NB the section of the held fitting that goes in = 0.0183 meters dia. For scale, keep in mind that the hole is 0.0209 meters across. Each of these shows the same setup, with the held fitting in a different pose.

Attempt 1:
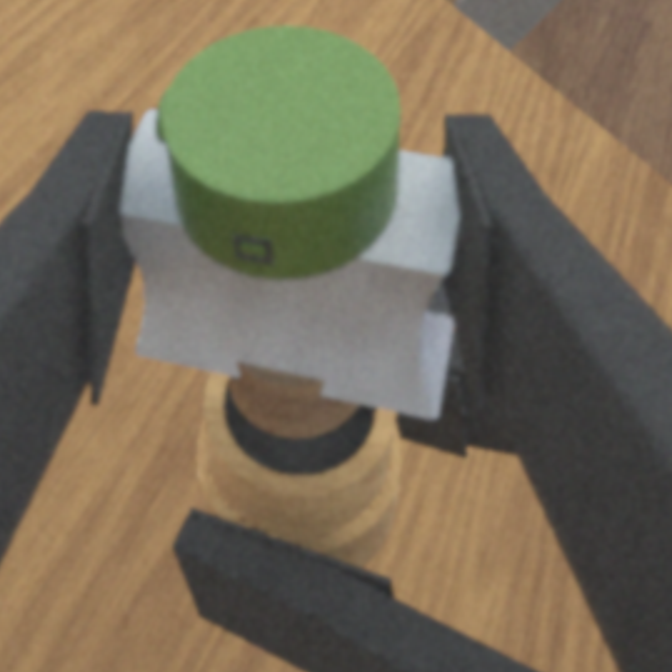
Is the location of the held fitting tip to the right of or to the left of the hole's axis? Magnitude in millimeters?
left, 0.2 mm
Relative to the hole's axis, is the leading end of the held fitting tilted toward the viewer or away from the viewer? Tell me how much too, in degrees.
away, 2°
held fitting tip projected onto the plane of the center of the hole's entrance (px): (298, 407)

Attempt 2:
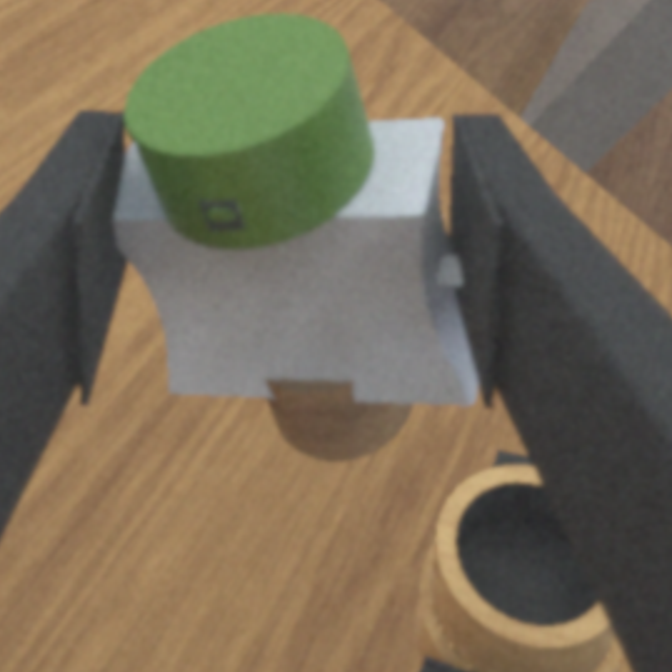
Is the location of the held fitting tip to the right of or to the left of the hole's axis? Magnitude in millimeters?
left, 26.1 mm
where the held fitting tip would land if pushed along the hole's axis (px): (339, 538)

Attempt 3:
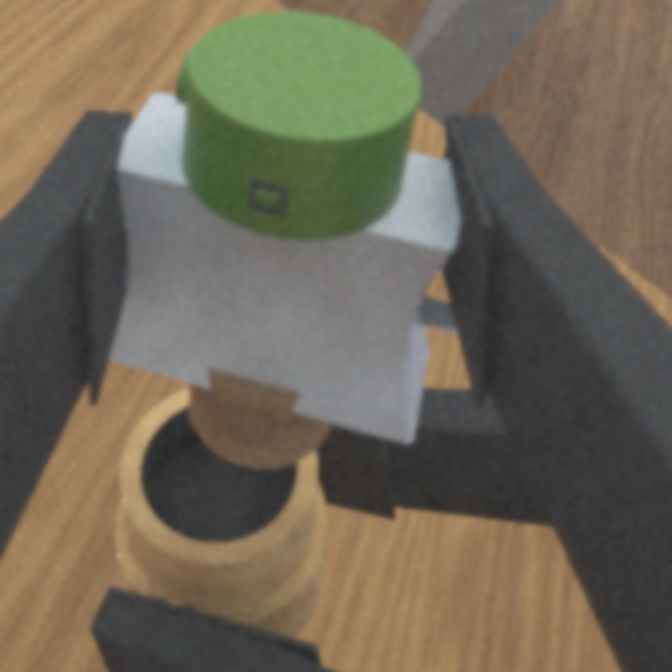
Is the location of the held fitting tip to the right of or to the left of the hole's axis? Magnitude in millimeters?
right, 5.5 mm
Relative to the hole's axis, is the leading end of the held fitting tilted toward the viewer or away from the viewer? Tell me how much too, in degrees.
toward, 6°
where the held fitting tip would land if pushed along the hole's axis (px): (260, 471)

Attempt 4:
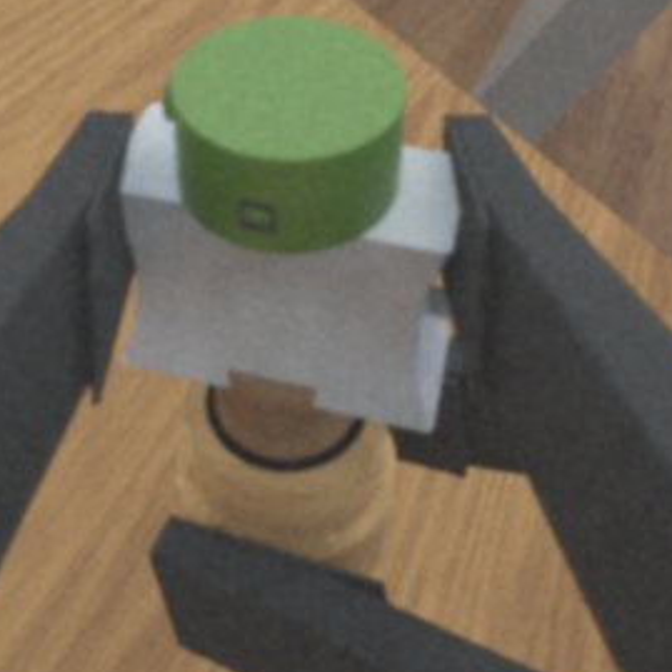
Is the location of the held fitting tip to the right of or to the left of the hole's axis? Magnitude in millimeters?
0.0 mm
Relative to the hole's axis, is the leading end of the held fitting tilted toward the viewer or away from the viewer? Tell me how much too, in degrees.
0°
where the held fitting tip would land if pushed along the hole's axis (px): (286, 399)

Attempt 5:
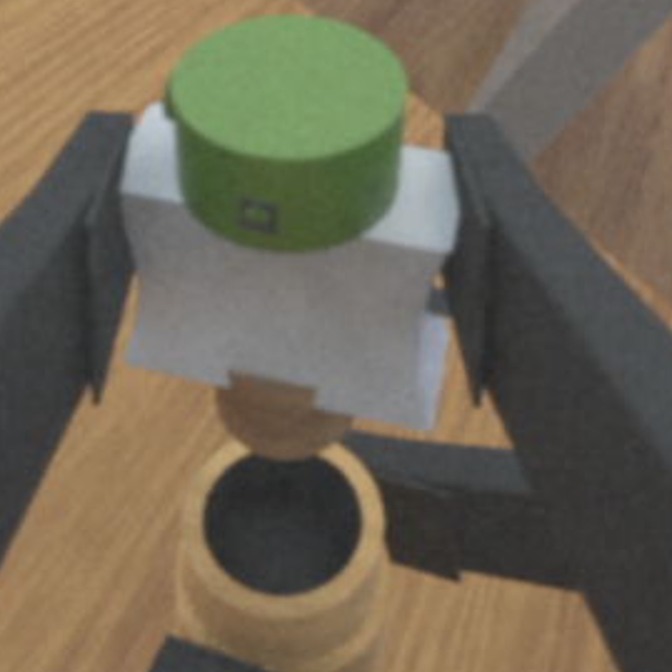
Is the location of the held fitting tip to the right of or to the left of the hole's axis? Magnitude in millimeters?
right, 0.5 mm
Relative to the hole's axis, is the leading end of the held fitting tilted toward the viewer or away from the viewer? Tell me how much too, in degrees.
0°
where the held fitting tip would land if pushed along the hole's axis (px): (286, 471)

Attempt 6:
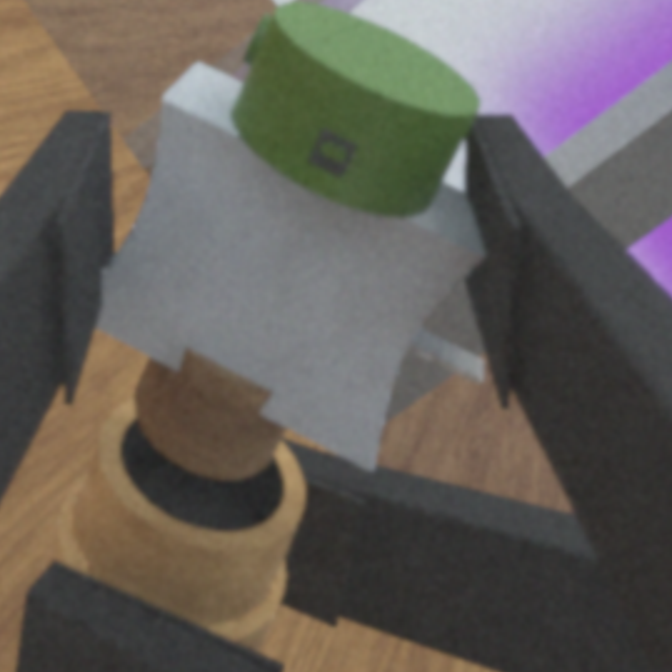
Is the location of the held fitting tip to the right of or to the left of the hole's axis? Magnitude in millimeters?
left, 1.7 mm
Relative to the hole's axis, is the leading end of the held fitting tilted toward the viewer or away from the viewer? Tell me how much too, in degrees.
toward, 1°
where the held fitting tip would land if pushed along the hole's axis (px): (189, 461)

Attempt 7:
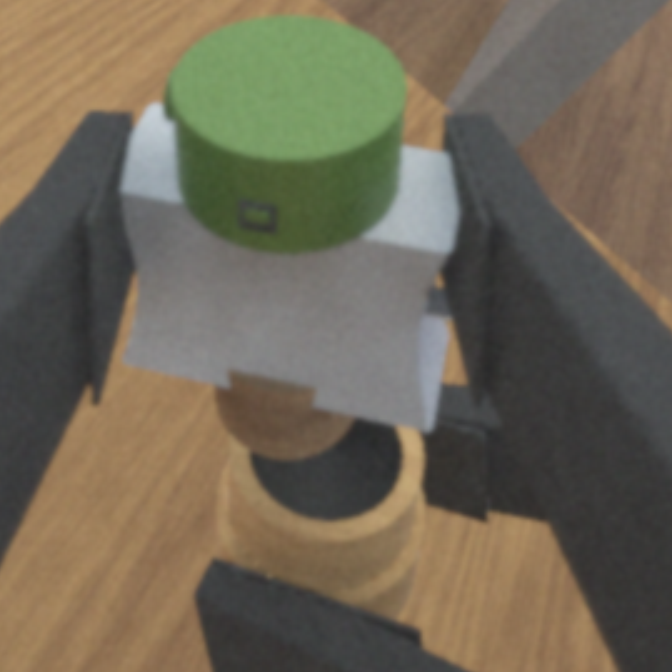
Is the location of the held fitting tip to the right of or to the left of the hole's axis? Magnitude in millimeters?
left, 5.6 mm
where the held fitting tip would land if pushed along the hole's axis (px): (283, 456)

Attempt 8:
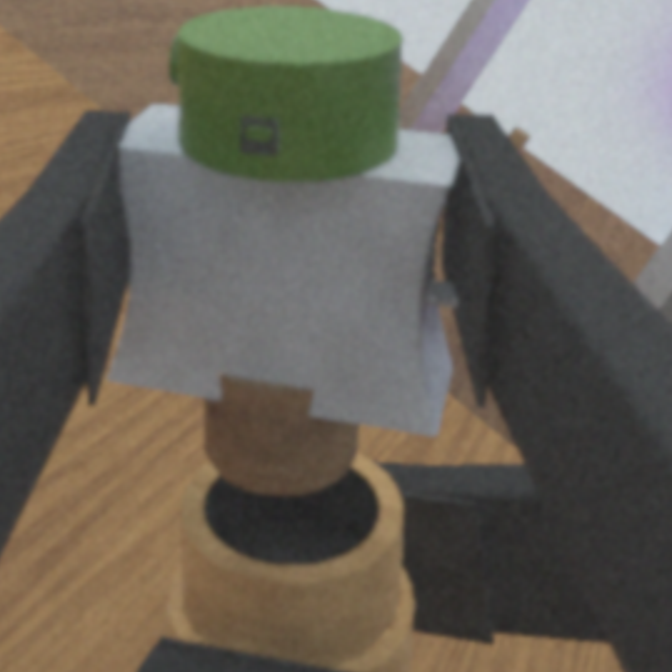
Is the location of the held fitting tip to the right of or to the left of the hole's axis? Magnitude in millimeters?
left, 1.3 mm
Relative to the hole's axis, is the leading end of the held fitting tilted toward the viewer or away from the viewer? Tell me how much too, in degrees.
0°
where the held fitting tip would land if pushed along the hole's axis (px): (280, 493)
